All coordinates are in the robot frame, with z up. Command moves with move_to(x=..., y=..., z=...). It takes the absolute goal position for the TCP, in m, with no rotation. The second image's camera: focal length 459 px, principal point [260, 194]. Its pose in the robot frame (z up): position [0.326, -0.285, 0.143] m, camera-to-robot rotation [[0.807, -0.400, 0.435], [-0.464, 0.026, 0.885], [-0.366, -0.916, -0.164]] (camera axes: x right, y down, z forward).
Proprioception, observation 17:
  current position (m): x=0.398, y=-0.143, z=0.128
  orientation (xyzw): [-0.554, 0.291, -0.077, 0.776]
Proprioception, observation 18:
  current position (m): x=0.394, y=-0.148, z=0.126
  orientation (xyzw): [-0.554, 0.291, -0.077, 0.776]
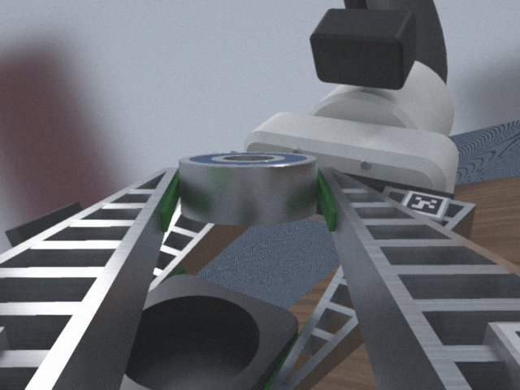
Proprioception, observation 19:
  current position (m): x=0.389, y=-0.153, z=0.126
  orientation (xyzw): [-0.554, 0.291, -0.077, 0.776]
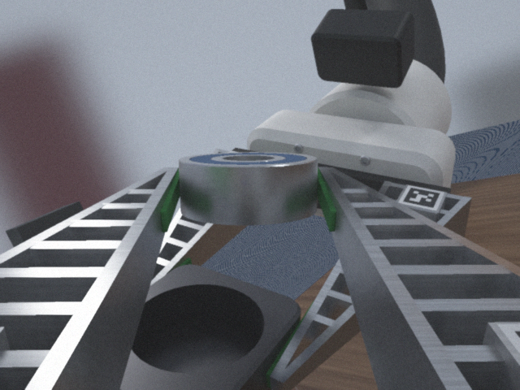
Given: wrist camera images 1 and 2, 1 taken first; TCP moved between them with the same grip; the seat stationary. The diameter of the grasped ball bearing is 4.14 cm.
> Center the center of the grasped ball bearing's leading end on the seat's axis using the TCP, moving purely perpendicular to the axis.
move_to(x=0.370, y=-0.154, z=0.130)
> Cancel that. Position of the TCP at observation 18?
x=0.394, y=-0.148, z=0.126
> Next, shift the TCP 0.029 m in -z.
move_to(x=0.389, y=-0.153, z=0.097)
